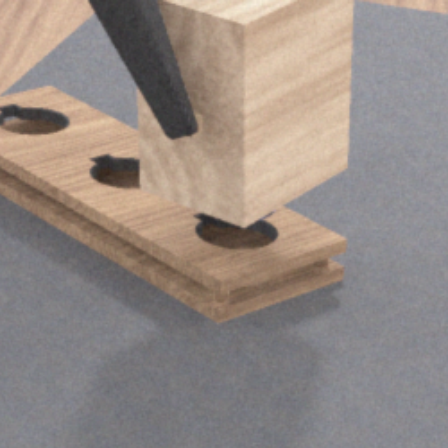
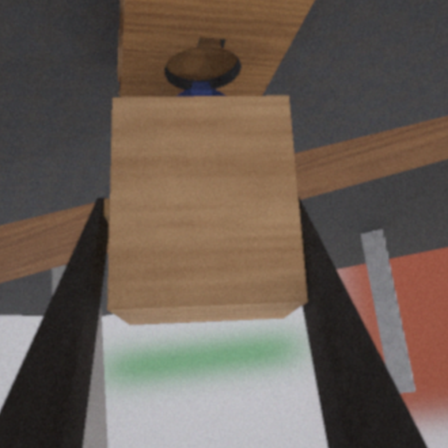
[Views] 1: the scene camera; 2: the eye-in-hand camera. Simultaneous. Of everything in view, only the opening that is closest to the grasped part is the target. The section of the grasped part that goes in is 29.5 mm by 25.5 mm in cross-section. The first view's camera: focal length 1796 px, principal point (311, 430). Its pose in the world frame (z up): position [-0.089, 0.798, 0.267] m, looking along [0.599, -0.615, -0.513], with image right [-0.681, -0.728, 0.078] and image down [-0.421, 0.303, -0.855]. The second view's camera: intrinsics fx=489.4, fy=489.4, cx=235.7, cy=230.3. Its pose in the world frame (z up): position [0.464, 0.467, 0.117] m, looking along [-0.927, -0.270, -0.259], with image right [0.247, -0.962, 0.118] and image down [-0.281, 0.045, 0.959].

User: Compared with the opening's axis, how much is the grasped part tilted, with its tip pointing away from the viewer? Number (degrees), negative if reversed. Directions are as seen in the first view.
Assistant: 3
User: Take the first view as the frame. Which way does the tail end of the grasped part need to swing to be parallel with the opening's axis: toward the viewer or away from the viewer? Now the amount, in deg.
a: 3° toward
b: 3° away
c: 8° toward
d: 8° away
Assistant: b
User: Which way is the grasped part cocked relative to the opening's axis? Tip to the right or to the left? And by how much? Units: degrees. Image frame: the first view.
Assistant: 3° right
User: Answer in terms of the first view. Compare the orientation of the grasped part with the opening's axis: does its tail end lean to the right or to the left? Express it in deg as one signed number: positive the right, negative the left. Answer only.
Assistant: -3
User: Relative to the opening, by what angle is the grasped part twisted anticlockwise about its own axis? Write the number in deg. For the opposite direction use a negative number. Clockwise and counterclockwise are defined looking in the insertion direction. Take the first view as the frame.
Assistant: 11
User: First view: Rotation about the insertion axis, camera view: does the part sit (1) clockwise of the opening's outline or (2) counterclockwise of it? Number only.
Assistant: 2
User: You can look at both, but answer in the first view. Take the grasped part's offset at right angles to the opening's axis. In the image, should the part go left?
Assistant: Yes
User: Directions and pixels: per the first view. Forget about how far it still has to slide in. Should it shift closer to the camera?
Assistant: No
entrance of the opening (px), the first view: (236, 231)
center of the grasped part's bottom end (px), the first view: (245, 207)
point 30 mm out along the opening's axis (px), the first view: (242, 147)
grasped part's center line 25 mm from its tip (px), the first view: (245, 136)
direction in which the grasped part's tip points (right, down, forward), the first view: [-0.02, 0.83, 0.55]
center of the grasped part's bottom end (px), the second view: (201, 103)
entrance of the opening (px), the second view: (202, 70)
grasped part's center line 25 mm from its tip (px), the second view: (203, 167)
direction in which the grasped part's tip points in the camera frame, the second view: [-0.05, -0.96, 0.28]
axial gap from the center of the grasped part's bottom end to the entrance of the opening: 11 mm
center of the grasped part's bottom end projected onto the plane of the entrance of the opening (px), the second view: (198, 77)
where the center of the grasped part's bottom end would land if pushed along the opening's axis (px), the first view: (243, 236)
